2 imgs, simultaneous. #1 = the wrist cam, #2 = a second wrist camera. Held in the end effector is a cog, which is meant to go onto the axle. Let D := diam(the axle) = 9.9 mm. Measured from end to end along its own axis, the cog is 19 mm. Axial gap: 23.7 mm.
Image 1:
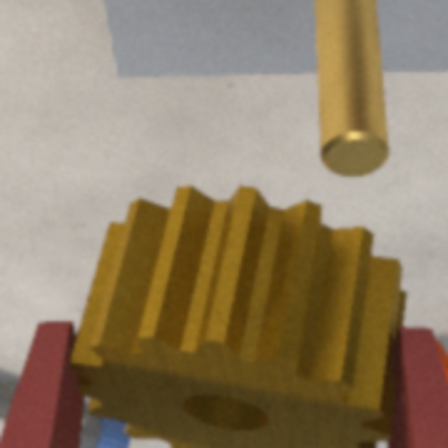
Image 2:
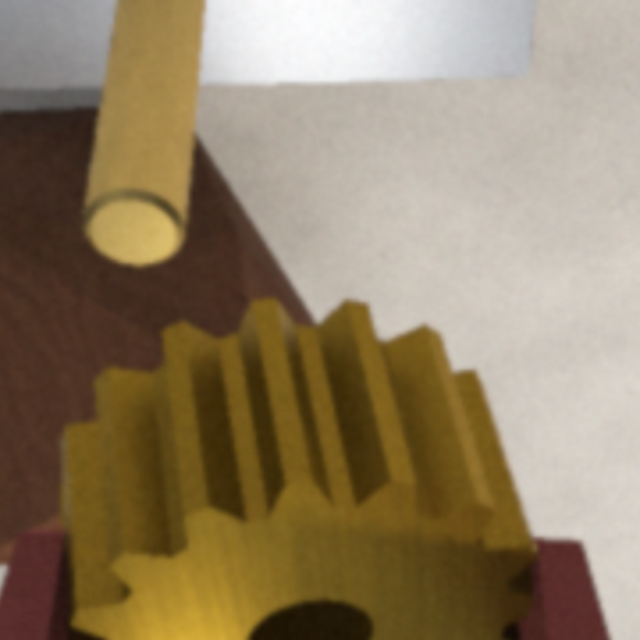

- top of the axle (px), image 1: (354, 158)
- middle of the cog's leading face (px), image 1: (253, 274)
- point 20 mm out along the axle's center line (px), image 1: (361, 273)
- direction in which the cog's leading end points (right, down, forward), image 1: [0.19, -0.87, 0.46]
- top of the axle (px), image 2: (133, 233)
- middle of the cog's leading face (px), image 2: (277, 461)
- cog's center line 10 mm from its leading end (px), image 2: (293, 548)
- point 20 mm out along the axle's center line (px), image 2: (113, 391)
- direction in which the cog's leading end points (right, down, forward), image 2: [-0.14, -0.76, 0.64]
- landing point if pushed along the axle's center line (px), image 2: (283, 271)
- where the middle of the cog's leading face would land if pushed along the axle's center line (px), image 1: (255, 134)
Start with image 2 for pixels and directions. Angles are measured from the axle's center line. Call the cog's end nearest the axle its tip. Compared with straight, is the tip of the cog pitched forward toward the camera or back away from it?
The tip is pitched back away from the camera.
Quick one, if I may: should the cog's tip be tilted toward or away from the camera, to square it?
Toward
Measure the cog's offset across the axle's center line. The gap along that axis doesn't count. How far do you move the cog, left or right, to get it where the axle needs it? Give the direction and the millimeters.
15 mm left
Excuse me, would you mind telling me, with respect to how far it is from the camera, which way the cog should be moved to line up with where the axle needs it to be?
Nearer the camera
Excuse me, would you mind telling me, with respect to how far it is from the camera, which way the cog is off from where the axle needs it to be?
Too far from the camera
